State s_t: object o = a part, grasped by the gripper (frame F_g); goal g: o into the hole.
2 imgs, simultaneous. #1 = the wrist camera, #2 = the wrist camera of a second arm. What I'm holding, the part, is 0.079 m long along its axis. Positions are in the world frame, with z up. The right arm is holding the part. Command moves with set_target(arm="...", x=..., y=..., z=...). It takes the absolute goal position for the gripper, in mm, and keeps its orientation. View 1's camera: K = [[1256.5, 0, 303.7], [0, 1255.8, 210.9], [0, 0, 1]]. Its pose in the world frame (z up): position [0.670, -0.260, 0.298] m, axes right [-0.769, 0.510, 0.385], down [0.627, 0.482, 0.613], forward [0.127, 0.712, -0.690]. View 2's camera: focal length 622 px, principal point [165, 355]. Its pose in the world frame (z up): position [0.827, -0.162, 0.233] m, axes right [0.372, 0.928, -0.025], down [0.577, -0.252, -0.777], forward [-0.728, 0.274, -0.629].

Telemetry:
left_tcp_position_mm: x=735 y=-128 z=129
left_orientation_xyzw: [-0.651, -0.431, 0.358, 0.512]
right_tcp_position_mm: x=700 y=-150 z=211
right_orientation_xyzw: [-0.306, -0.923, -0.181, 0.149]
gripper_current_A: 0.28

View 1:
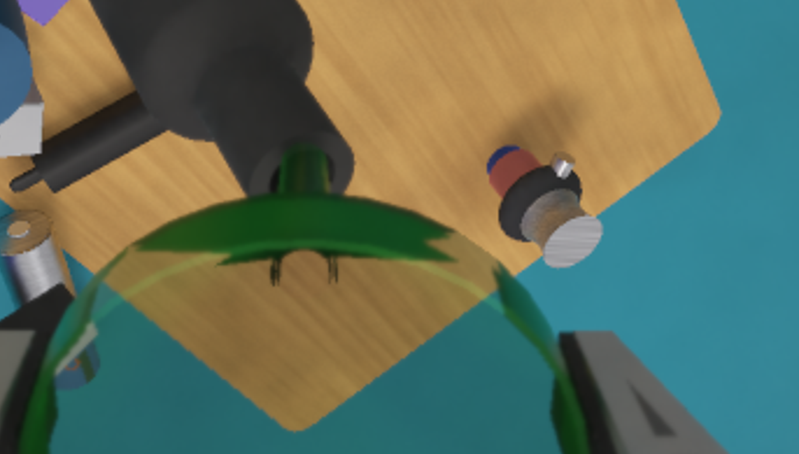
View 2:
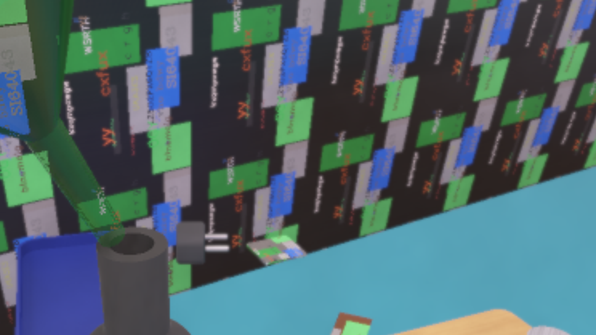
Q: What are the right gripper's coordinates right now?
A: x=700 y=-150 z=211

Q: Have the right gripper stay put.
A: set_target(arm="right", x=700, y=-150, z=211)

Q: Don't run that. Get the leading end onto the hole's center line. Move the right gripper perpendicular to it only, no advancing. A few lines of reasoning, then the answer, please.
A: Now at x=700 y=-150 z=211
Move by x=2 y=4 z=0
x: 700 + 2 = 702
y: -150 + 4 = -146
z: 211 + 0 = 211
Answer: set_target(arm="right", x=702, y=-146, z=211)
